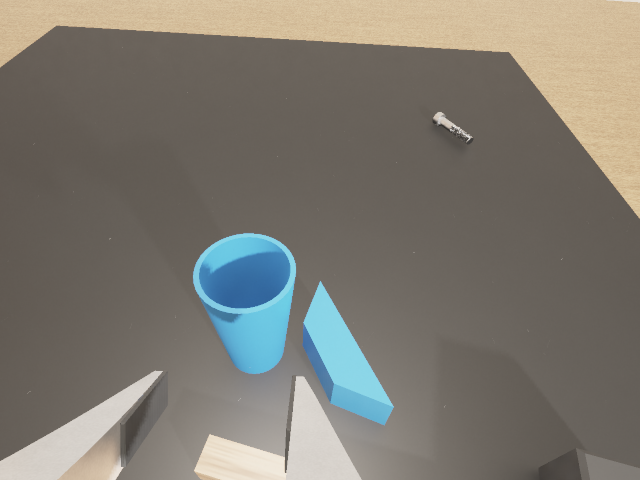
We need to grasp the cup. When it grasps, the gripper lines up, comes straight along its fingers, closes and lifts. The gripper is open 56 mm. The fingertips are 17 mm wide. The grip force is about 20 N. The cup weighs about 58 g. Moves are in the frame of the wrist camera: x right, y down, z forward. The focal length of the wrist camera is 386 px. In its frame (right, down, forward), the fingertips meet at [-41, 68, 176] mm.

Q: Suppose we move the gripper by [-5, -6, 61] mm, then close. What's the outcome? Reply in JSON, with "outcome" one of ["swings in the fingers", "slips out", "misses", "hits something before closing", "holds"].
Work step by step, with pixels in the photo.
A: Open fingertips: [199, 339] and [290, 342]
Their height above the table: 82 mm
Way in: clear.
Between the pads: nothing. They close 2 mm short of it.
Answer: {"outcome": "misses"}

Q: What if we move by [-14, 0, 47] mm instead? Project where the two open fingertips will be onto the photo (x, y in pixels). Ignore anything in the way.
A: [176, 356] and [273, 360]

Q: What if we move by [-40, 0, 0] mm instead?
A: [79, 387] and [203, 392]

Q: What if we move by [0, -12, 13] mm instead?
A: [178, 353] and [293, 358]

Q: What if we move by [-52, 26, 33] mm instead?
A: [95, 412] and [200, 416]
